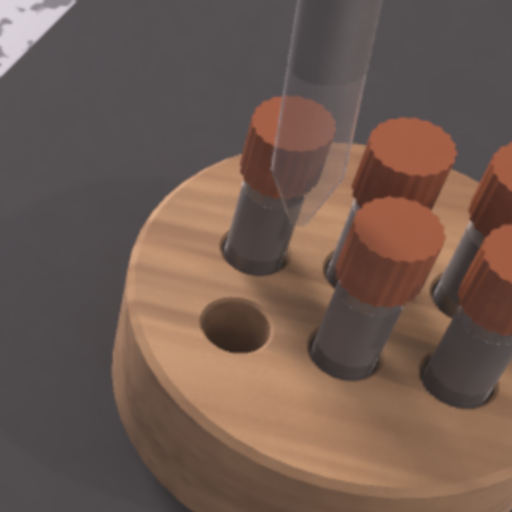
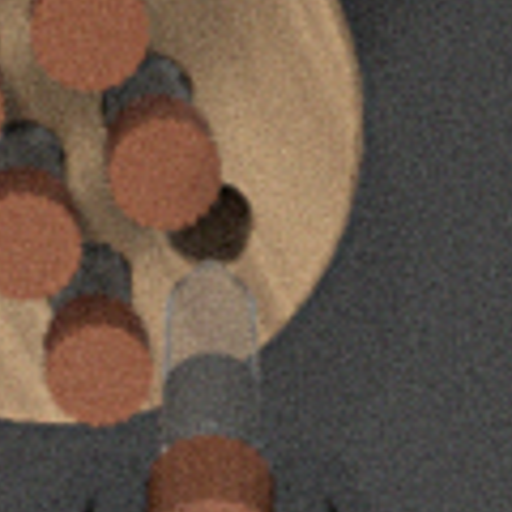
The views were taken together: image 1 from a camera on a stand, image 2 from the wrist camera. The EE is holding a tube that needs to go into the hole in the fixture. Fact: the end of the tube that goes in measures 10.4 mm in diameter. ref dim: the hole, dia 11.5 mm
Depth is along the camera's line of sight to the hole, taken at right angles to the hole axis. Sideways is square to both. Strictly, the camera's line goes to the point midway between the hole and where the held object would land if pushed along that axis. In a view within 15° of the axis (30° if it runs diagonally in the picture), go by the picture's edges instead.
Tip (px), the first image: (298, 221)
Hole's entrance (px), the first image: (236, 325)
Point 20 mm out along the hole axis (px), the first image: (260, 247)
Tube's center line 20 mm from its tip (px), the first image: (319, 107)
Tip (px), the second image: (210, 269)
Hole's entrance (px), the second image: (211, 222)
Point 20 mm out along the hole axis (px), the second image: (226, 276)
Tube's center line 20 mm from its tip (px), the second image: (210, 360)
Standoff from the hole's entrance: 26.6 mm
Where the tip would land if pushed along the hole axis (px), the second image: (191, 198)
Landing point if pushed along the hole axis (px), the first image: (262, 327)
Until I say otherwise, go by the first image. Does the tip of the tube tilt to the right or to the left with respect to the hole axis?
Right
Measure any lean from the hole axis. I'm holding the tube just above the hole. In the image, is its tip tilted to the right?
Yes
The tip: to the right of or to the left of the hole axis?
Right
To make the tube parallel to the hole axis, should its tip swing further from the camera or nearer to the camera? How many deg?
Further, 9°
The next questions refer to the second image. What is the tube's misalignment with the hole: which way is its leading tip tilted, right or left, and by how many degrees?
Right, 8 degrees
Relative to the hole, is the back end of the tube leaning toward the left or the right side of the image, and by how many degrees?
Toward the left side, 8 degrees
